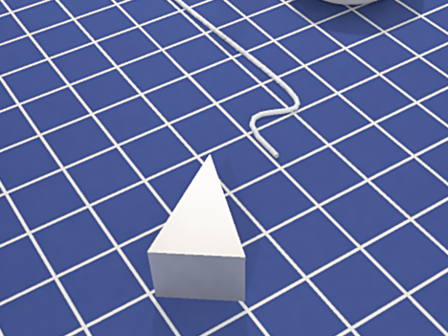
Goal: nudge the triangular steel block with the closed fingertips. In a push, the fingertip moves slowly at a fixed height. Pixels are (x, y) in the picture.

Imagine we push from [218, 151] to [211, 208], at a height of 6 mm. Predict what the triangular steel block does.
It slides along with almost no turn.
